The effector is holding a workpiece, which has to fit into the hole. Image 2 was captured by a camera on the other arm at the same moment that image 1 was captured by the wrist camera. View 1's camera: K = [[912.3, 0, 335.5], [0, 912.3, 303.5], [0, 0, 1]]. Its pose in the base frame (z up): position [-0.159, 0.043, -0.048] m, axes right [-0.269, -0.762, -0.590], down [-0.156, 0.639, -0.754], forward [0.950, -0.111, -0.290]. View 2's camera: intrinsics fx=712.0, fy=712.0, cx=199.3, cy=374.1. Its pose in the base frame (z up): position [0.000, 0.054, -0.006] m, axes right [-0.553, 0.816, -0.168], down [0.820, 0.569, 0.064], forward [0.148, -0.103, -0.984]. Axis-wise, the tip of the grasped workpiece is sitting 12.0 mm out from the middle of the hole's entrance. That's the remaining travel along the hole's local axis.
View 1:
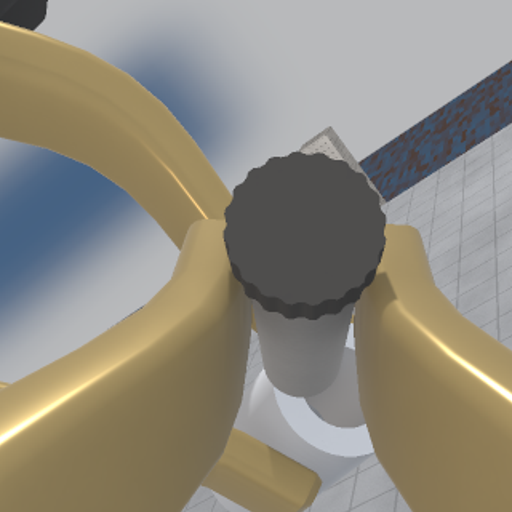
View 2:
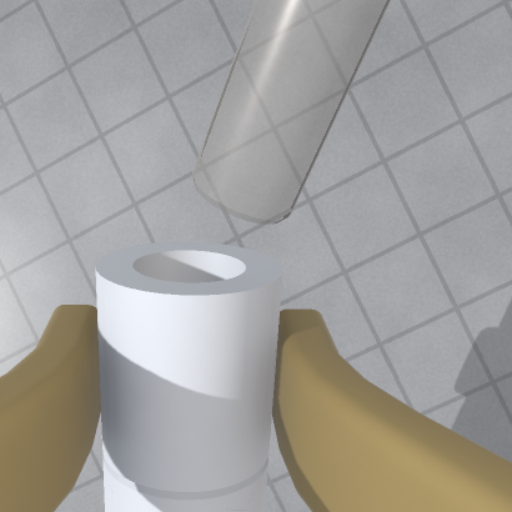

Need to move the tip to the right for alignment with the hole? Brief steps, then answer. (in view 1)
Tip at [302, 360], hole at [342, 386]
Gap along the axis ≈ 12.0 mm
Pushed straight in, it lands at [280, 384]
Its miss has a component of 61.9 px to the left
Scale that way ≈ 5.06 px/mm
Offset = 61.9 / 5.06 = 12.2 mm
So: Yes
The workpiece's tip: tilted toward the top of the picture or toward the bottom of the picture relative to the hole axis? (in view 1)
Up
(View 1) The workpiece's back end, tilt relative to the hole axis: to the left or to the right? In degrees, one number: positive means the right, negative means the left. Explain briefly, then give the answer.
Tip at [302, 360]
50 mm back along its center line: [304, 275]
If it were straight, that would be at [428, 214]
The difference has a component of 116.4 px to the left
At about 7.5 px/mm, that's 116.4 / 7.5 = 15.5 mm
Its back end leans asin(15.5 / 50) = 18° that way, so its tip points to the right
So: -18
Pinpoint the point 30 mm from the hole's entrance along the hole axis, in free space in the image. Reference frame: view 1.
[408, 321]
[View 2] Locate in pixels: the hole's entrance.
[189, 265]
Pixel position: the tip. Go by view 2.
[239, 198]
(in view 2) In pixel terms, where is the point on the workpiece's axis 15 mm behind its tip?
[287, 83]
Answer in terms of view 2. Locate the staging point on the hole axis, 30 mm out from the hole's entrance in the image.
[193, 42]
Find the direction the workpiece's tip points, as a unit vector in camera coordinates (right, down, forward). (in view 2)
[-0.34, 0.75, 0.57]
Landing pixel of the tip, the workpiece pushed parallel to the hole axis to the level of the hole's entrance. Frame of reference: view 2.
[235, 288]
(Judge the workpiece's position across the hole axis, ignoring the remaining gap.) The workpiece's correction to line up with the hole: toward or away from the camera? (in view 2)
Away
